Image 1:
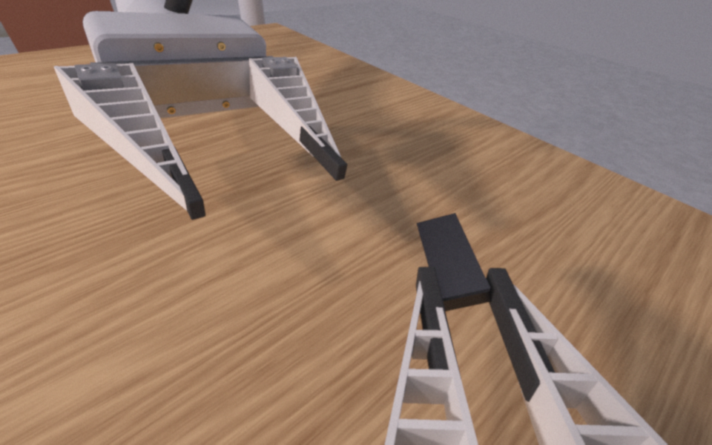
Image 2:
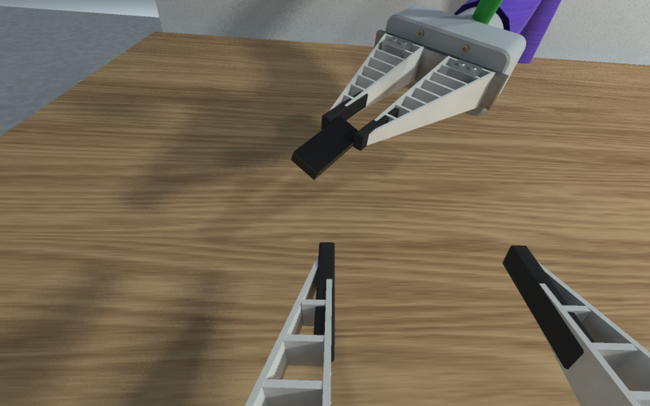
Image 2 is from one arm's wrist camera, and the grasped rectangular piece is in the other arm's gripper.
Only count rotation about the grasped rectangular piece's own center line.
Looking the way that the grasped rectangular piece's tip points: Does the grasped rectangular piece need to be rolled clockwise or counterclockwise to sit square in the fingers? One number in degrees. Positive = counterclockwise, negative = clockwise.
-17
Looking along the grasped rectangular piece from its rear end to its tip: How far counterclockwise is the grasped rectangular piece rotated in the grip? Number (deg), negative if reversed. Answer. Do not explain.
17
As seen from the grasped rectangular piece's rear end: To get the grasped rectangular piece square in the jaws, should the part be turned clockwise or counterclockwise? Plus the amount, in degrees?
17° clockwise
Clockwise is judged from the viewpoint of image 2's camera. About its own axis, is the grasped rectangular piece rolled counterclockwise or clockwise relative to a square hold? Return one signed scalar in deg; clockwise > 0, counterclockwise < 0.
17
